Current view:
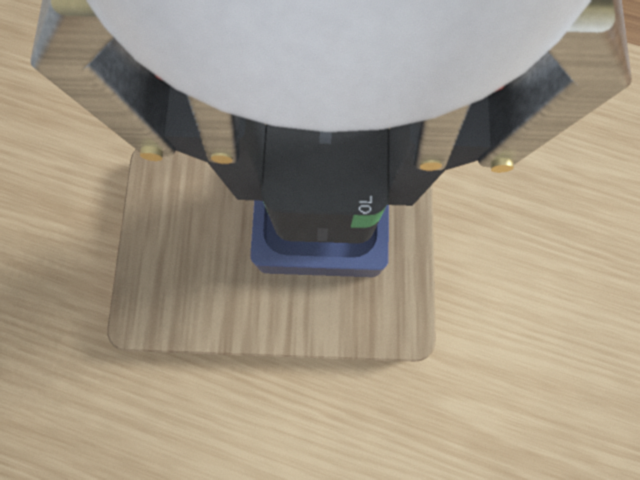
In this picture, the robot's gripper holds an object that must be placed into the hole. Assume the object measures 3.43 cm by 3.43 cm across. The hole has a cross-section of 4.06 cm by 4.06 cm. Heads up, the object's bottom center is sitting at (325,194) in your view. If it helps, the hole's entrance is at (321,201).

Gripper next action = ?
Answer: It's lined up and straight, so guide it straight in.
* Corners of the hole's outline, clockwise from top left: (268,146), (378,150), (377,258), (261,254)
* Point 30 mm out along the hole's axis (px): (321,170)
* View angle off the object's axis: 18.4°
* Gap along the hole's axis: 4.9 mm
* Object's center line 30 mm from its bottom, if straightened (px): (326,161)
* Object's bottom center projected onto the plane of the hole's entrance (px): (325,199)
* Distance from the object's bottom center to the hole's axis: 1.5 mm
